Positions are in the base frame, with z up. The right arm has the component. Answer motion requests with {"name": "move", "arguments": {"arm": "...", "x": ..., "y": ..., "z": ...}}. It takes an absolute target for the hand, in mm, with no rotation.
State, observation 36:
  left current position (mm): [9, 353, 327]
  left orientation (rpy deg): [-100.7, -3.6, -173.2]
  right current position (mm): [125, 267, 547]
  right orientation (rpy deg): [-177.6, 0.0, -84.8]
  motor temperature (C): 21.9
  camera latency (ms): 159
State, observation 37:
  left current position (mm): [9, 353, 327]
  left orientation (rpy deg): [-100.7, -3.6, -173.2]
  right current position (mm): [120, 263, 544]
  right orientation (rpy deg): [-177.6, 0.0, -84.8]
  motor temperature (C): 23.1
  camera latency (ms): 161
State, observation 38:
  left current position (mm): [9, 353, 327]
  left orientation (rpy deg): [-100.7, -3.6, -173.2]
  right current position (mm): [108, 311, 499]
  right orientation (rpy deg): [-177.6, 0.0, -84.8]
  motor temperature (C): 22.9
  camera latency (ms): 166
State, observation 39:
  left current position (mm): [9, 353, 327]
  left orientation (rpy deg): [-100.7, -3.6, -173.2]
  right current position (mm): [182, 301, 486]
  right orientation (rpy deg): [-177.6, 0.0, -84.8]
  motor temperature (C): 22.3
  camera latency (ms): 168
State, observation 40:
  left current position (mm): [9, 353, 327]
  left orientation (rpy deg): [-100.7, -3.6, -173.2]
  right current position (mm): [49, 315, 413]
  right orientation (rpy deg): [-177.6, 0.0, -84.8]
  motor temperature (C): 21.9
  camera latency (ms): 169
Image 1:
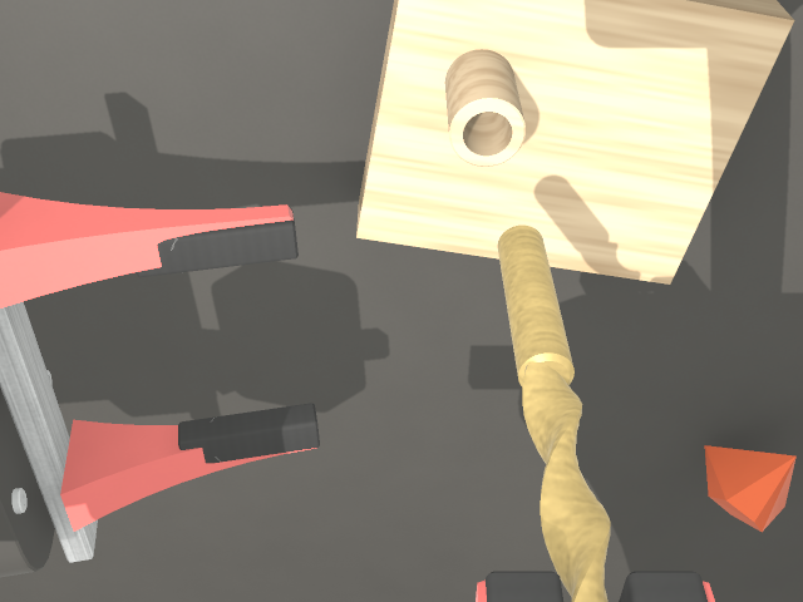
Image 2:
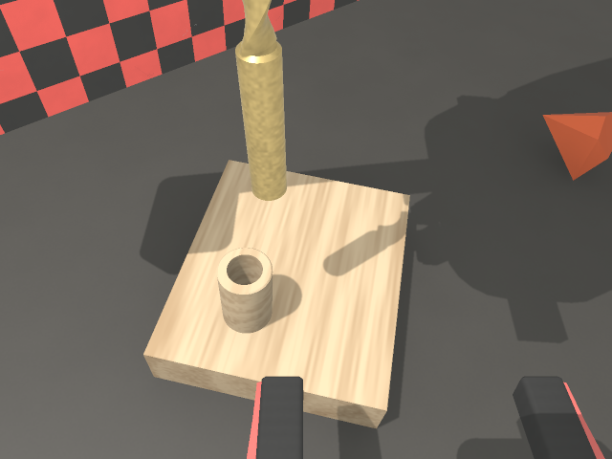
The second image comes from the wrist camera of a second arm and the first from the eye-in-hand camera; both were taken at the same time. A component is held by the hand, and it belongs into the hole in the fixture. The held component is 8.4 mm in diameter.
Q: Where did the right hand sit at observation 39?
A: [182, 301, 486]

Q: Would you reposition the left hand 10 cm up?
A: {"name": "move", "arguments": {"arm": "left", "x": 9, "y": 353, "z": 427}}

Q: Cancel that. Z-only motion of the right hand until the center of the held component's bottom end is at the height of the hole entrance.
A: {"name": "move", "arguments": {"arm": "right", "x": 49, "y": 315, "z": 384}}
